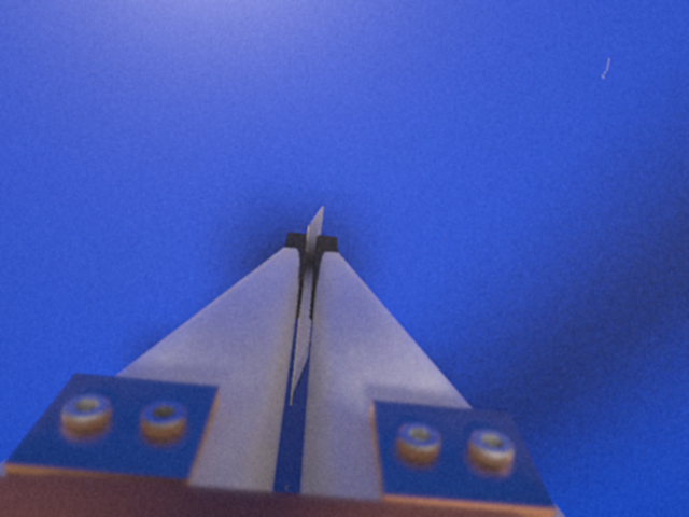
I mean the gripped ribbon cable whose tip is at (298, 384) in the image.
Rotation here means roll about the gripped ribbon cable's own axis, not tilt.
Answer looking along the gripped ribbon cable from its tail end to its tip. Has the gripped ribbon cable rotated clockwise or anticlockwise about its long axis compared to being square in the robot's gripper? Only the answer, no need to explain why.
clockwise
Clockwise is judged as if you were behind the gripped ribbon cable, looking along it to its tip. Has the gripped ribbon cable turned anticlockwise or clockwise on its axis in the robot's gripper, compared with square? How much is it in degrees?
9° clockwise
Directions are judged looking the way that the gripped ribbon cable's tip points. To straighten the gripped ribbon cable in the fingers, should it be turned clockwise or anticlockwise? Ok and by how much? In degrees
9° anticlockwise
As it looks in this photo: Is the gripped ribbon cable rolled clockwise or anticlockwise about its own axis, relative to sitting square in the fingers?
clockwise
